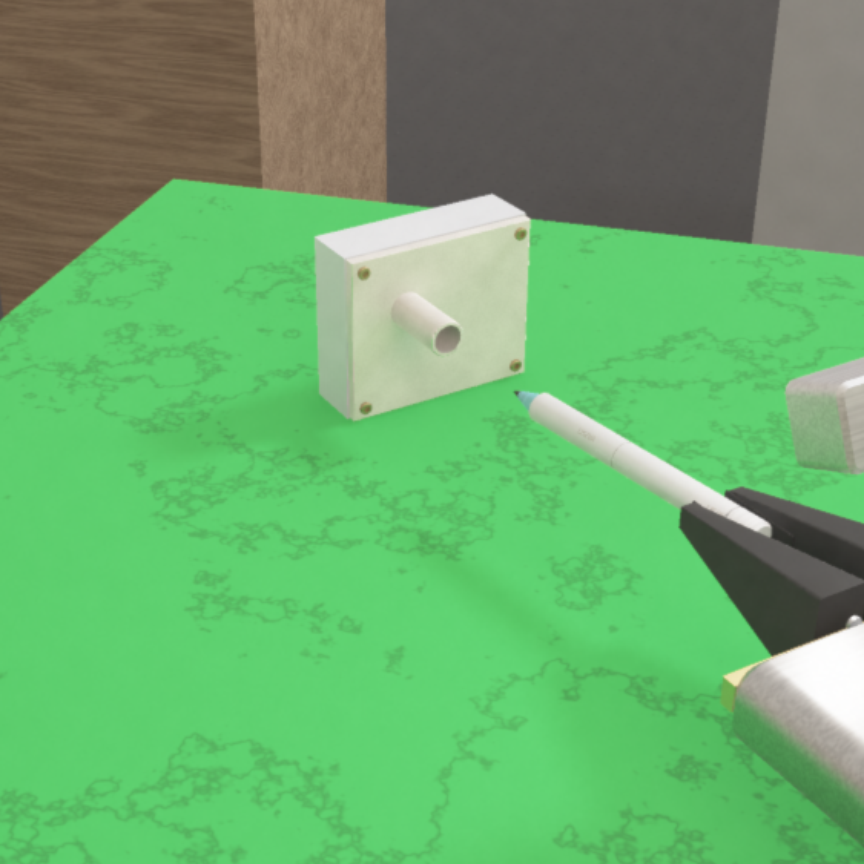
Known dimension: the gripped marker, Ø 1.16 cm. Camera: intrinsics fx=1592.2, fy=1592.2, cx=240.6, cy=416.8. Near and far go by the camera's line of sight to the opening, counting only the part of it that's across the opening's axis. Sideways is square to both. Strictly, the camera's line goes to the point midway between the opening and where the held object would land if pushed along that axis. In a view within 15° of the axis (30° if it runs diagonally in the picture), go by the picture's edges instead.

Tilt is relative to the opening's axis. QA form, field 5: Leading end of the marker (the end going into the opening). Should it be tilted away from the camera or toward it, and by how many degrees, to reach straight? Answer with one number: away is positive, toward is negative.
4°
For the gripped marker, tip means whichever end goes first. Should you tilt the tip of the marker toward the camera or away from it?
away
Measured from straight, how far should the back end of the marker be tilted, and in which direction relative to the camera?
4°, toward the camera
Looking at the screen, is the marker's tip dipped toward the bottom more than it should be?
Yes
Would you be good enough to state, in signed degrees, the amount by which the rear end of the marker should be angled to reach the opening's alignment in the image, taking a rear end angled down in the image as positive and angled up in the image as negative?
+4°
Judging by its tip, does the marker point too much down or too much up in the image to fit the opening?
down
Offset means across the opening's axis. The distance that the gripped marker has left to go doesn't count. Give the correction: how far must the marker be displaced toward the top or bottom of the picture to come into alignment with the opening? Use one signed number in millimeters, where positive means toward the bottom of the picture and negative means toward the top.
-1.0 mm
